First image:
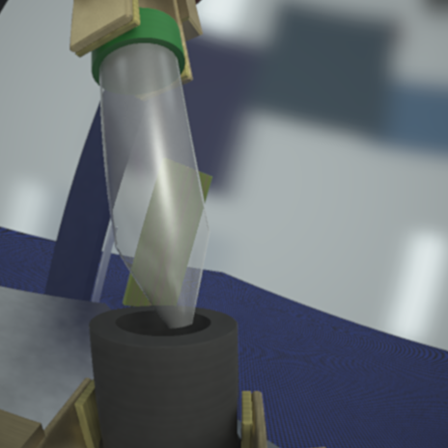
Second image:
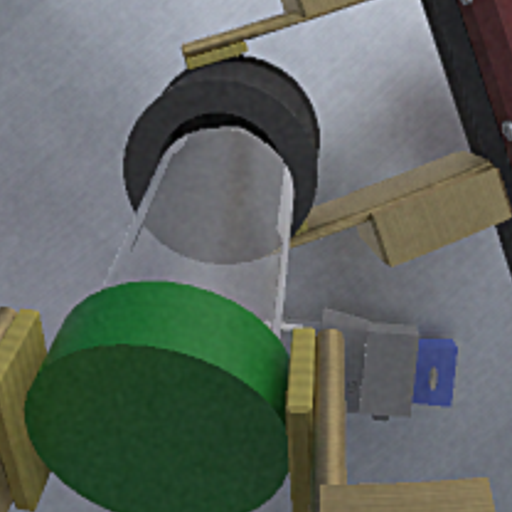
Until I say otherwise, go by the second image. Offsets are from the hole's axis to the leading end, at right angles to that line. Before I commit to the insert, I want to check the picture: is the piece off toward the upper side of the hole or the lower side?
It's off toward the upper side in the picture.

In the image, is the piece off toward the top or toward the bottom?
Top

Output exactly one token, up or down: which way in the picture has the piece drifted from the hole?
up

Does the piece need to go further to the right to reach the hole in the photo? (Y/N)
N

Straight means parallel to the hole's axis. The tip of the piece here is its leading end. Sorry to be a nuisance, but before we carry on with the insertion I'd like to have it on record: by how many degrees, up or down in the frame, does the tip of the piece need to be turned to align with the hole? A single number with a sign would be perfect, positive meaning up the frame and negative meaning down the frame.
-14°

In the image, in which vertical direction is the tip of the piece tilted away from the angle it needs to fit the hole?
Up

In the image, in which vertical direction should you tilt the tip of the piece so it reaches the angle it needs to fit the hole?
Down

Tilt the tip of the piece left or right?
Left

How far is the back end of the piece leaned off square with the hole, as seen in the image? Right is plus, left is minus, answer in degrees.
-2°
